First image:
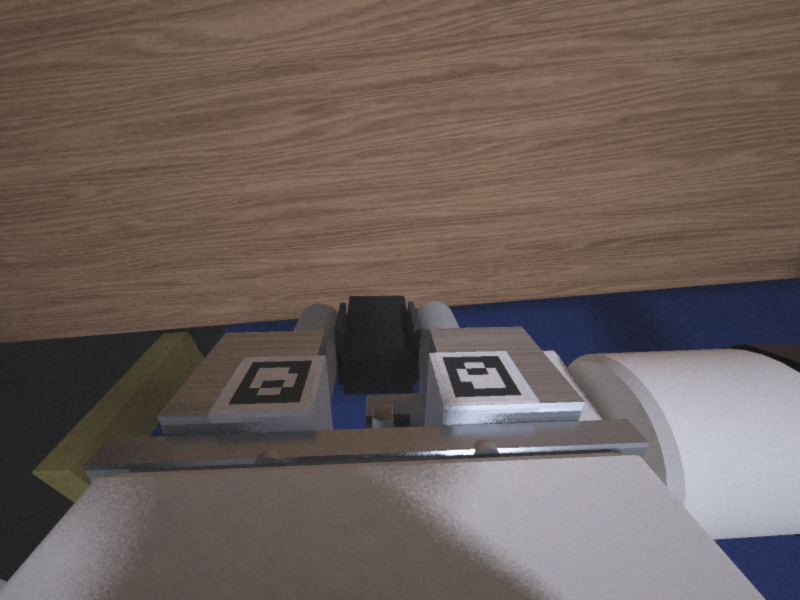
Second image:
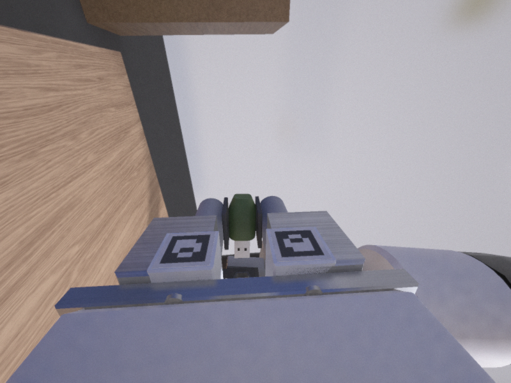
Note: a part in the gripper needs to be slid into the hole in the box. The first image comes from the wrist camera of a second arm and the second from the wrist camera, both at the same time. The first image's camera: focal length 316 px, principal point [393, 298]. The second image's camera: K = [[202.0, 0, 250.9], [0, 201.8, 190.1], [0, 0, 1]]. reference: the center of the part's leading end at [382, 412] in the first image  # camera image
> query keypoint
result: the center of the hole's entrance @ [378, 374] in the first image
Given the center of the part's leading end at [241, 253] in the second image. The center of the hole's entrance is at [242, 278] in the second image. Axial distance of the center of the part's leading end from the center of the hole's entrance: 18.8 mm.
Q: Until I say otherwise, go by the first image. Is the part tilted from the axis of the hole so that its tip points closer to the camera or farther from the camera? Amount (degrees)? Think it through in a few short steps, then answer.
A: Tip at [382, 412]
10 mm back along its center line: [382, 430]
If it were straight, that would be at [382, 429]
The difference has a component of 0.7 px closer to the camera
At about 2.32 px/mm, that's 0.7 / 2.32 = 0.3 mm
Its tail end leans asin(0.3 / 10) = 2° that way, so its tip points farther from the camera
So: 2° farther
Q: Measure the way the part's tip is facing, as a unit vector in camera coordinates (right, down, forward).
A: [0.05, -0.87, -0.50]
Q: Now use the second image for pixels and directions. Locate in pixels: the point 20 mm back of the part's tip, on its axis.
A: [242, 221]
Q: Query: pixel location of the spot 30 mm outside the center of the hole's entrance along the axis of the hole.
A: [241, 235]
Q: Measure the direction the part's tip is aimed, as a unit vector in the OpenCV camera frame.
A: [-0.03, 0.94, 0.35]
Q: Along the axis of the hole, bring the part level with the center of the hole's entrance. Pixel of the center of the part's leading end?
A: [242, 279]
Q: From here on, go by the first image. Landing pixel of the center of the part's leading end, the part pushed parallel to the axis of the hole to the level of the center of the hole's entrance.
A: [382, 374]
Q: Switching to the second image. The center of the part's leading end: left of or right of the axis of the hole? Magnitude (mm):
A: 0.1 mm right
